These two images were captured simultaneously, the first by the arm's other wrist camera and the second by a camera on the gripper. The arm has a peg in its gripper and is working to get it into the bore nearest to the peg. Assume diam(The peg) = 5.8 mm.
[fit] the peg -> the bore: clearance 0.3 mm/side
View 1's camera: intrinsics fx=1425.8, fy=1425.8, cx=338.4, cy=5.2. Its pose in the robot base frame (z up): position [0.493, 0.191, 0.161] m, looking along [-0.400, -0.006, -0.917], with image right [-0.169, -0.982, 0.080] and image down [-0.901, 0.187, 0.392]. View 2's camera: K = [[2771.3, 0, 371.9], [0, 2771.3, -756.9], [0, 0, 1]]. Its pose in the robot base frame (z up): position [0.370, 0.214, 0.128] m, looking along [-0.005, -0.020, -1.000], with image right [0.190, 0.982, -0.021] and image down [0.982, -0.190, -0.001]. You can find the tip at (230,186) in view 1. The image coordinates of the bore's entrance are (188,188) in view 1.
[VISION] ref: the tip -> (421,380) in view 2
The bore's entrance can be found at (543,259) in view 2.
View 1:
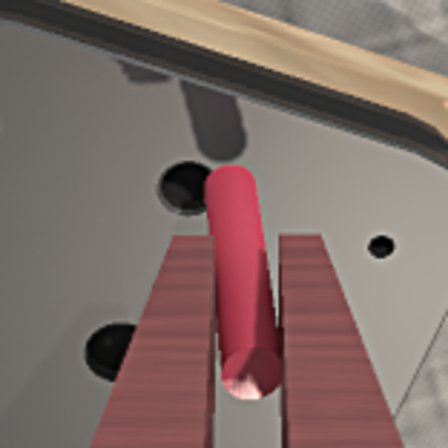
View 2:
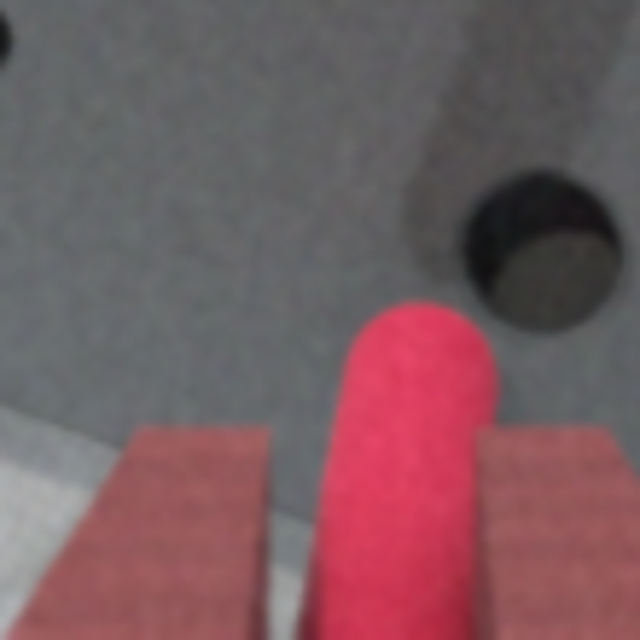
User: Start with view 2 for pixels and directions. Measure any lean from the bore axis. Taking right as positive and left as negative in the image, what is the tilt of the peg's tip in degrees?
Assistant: 3°

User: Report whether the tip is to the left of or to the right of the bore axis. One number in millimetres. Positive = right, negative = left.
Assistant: -5.0

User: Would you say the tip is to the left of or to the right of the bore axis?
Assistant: left

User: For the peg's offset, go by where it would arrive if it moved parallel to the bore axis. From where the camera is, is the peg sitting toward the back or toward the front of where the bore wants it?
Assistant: back

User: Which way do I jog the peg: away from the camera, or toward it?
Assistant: toward
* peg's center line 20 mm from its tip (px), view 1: (242,289)
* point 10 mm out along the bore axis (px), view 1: (186,235)
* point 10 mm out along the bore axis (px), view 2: (554,360)
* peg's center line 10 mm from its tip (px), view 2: (405,498)
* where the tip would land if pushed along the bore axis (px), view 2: (422,331)
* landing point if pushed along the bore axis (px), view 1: (230,165)
